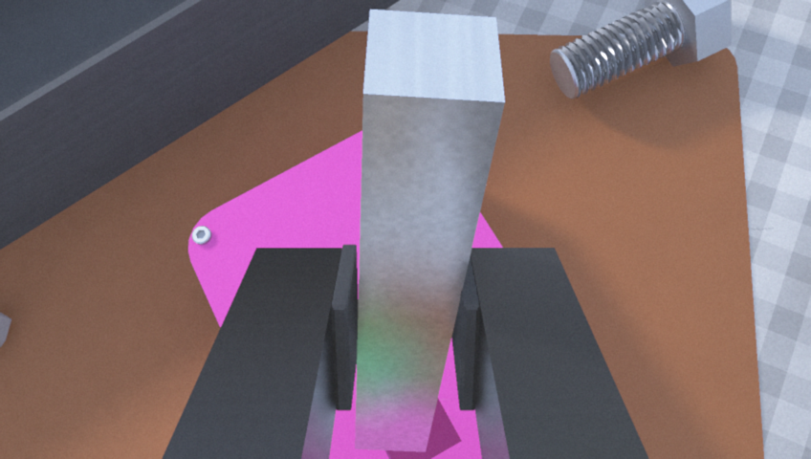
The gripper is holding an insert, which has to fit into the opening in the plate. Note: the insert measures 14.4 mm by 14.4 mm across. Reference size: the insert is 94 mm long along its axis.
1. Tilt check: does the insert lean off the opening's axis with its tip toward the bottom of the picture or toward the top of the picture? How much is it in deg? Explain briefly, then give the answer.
Tip at [391, 417]
50 mm back along its center line: [406, 283]
If it were straight, that would be at [348, 379]
The difference has a component of 100.0 px toward the top of the picture
At about 6.55 px/mm, that's 100.0 / 6.55 = 15.3 mm
Its rear end leans asin(15.3 / 50) = 18° that way, so its tip points toward the bottom of the picture
Answer: down, 18°

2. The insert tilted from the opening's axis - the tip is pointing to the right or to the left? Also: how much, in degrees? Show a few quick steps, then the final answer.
Tip at [391, 417]
50 mm back along its center line: [406, 283]
If it were straight, that would be at [348, 379]
The difference has a component of 53.9 px to the right
At about 6.59 px/mm, that's 53.9 / 6.59 = 8.2 mm
Its rear end leans asin(8.2 / 50) = 9° that way, so its tip points to the left
Answer: left, 9°

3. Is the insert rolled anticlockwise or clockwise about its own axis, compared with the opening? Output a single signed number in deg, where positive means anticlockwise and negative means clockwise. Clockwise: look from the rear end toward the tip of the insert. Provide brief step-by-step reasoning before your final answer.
Across its tip, its midline runs from [356, 415] to [425, 418]
Matched to the opening, that would run from [360, 431] to [421, 402]
So it's rolled about 29° clockwise
Answer: -29

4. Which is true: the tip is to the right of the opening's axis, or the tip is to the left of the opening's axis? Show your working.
Tip at [391, 417], opening at [413, 426]
Gap along the axis ≈ 16.6 mm
Pushed straight in, it lands at [400, 424]
Its miss has a component of 13.0 px to the left
Scale that way ≈ 4.3 px/mm
Offset = 13.0 / 4.3 = 3.0 mm
Answer: left

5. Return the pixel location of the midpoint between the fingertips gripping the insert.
[405, 291]

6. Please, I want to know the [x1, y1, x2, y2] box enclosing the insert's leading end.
[354, 384, 425, 451]

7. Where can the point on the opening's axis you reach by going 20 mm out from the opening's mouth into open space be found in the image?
[403, 417]

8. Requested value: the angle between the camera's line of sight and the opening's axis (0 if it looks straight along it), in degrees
8°

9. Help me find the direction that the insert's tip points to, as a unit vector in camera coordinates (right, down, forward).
[-0.06, 0.62, 0.78]
